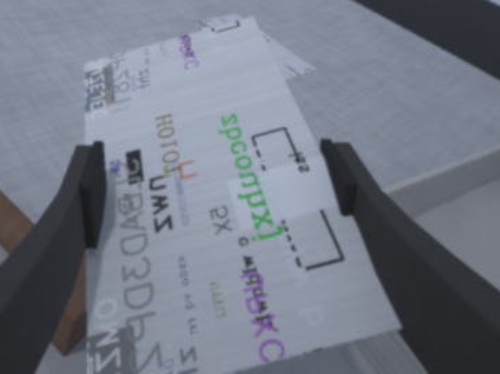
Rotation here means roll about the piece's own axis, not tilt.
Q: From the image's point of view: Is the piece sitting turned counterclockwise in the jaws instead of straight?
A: Yes
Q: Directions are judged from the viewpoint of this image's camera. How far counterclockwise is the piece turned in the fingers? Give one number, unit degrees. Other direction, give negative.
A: +11.9
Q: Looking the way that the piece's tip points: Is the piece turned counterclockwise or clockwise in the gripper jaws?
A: Counterclockwise
